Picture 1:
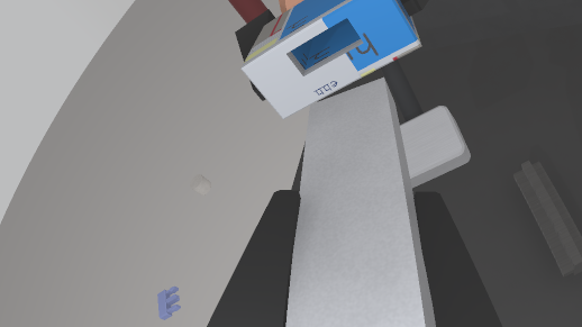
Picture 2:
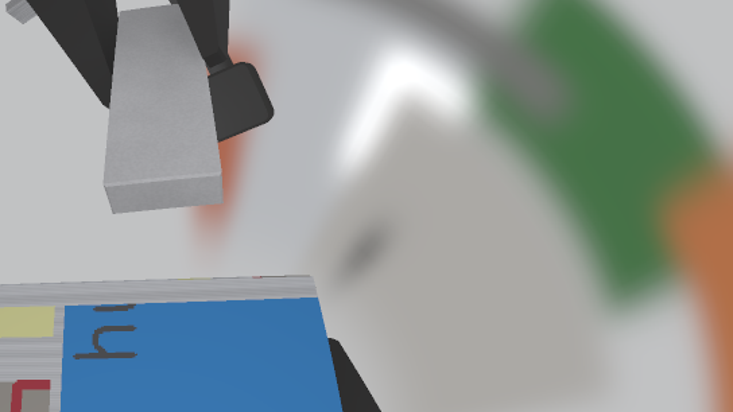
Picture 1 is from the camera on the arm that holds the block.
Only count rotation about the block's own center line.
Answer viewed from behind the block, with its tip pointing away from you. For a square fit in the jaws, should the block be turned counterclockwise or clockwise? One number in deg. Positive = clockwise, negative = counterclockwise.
23
